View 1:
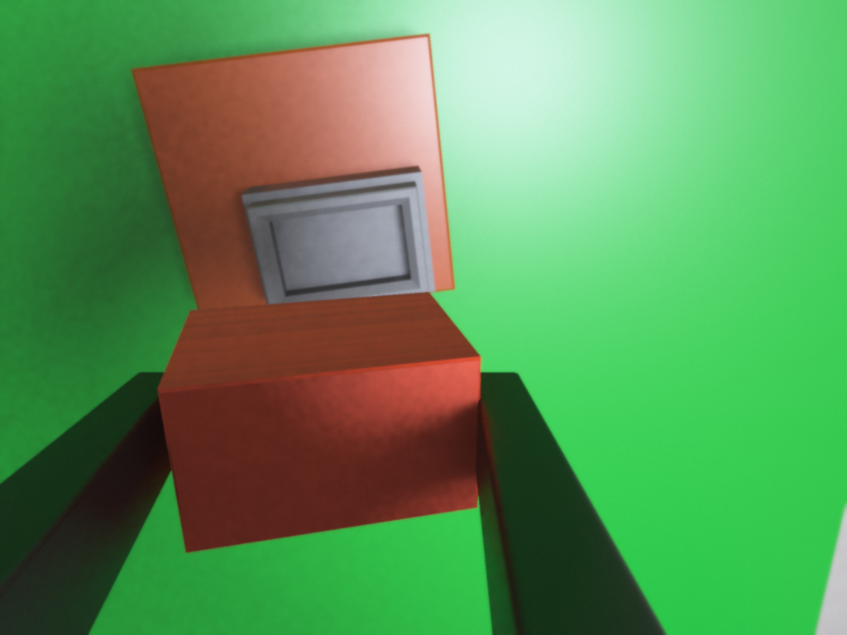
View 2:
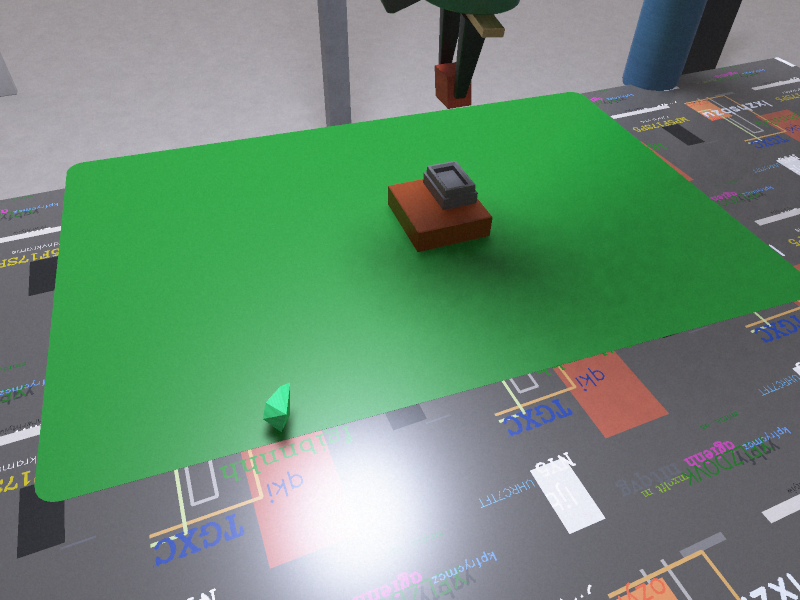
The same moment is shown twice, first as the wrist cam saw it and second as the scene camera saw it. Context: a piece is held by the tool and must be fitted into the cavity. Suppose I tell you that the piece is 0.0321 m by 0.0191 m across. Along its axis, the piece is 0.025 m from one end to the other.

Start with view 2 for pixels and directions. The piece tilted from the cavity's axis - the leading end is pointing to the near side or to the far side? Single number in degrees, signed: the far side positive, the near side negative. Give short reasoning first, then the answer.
Leading end at [452, 100]
20 mm back along its center line: [452, 75]
If it were straight, that would be at [455, 76]
The difference has a component of 1.2 px to the far side
At about 0.55 px/mm, that's 1.2 / 0.55 = 2.2 mm
Its rear end leans asin(2.2 / 20) = 6° that way, so its leading end points to the near side
Answer: -6
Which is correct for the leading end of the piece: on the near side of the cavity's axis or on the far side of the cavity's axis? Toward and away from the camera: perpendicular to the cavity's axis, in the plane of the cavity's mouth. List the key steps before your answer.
View 2: leading end at [452, 100], cavity at [450, 174]
View 1: leading end at [319, 363], cavity at [341, 253]
Let g be the gap along the axis, d the offset away from view 2's camera, and s the offset to the right in view 2
s ≈ -3.8 mm
In view 2 it looks 57.4 mm out along the axis: 0.85 g + 0.53 d = 57.4
In view 1 it looks -1.2 mm across the axis (right is positive): 0.98 d - 0.18 s = -1.2
Solving: g = 68.7 mm, d = -1.9 mm
Answer: near side
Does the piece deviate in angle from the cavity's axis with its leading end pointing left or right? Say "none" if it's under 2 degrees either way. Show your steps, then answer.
Leading end at [452, 100]
20 mm back along its center line: [452, 75]
If it were straight, that would be at [455, 76]
The difference has a component of 2.5 px left
At about 1.3 px/mm, that's 2.5 / 1.3 = 1.9 mm
Its rear end leans asin(1.9 / 20) = 5° that way, so its leading end points right
Answer: right
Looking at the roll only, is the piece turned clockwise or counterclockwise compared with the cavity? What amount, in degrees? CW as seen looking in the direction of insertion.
clockwise, 6 degrees
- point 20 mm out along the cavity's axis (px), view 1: [338, 280]
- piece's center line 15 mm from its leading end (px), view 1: [327, 413]
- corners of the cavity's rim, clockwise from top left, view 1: [267, 223], [402, 206], [411, 282], [283, 299]
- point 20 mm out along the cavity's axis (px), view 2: [452, 154]
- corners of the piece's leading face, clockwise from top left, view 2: [435, 96], [457, 92], [471, 105], [447, 109]
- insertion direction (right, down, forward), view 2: [-0.02, 0.72, 0.70]
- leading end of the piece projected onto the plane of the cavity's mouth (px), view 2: [446, 175]
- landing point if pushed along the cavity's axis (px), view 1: [339, 237]
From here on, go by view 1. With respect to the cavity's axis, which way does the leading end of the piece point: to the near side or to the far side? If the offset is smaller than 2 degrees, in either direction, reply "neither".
far side
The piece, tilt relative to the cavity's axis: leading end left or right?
left
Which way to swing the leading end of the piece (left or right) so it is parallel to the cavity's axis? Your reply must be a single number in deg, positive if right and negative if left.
7
